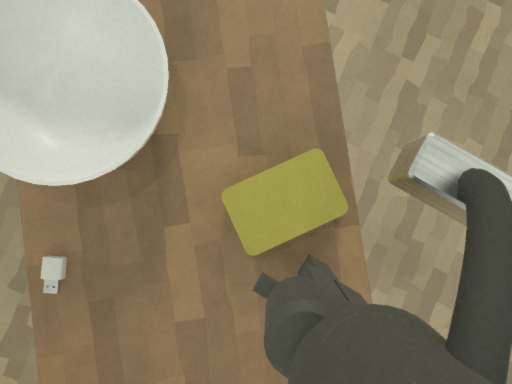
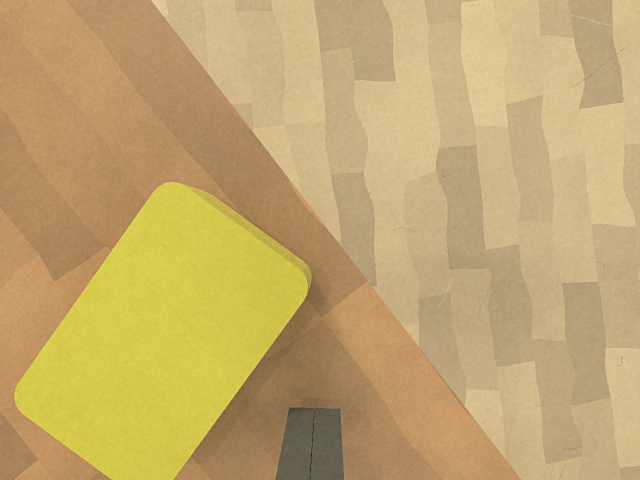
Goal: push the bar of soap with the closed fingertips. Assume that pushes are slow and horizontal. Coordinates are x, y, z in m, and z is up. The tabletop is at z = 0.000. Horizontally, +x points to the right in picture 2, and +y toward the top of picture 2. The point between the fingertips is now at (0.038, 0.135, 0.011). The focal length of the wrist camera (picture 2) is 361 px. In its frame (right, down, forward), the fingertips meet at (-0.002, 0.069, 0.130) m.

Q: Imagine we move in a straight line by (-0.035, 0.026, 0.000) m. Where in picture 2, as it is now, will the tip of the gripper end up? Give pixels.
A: (217, 358)

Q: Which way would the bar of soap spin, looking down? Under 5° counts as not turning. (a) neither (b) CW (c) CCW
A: a

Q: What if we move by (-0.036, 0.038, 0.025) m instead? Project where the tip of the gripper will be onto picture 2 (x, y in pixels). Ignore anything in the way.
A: (186, 349)
